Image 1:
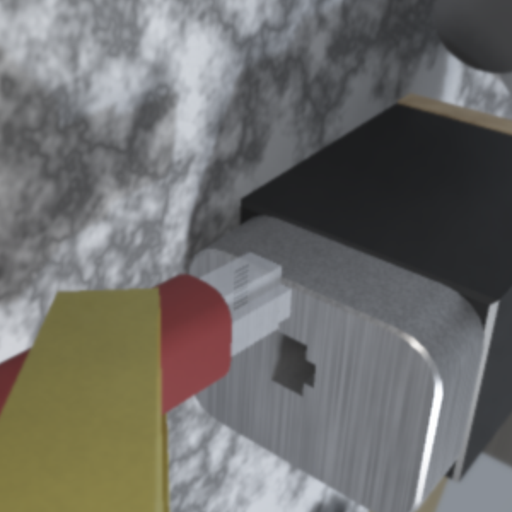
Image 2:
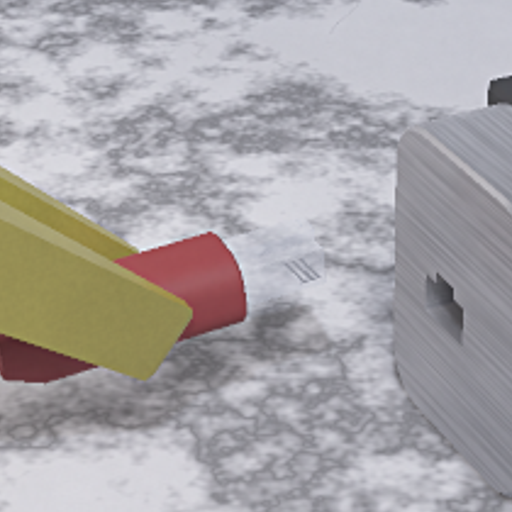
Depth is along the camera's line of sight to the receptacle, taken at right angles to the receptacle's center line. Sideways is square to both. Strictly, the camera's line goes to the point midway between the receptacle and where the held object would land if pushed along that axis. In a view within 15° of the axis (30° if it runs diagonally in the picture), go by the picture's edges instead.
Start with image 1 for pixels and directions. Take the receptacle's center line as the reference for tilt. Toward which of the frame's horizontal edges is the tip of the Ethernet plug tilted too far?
Toward the bottom edge
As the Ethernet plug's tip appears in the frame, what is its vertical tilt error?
Tip tilted down
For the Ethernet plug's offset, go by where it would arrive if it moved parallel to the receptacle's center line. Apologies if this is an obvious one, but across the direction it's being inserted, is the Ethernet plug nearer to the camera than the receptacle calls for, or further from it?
nearer
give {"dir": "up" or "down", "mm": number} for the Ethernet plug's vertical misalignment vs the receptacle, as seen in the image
{"dir": "up", "mm": 12.3}
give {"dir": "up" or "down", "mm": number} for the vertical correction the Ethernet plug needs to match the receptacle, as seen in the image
{"dir": "down", "mm": 12.3}
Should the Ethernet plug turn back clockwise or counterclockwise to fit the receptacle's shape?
clockwise
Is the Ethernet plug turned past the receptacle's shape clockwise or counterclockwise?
counterclockwise
